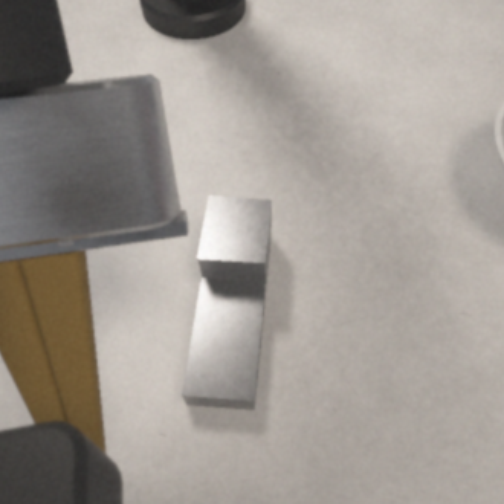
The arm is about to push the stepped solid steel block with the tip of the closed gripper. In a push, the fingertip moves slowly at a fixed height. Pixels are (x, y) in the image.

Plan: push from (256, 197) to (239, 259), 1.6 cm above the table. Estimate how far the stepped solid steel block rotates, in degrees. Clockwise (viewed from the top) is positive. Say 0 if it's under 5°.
0

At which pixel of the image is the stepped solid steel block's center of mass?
(233, 284)

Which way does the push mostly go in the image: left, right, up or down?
down
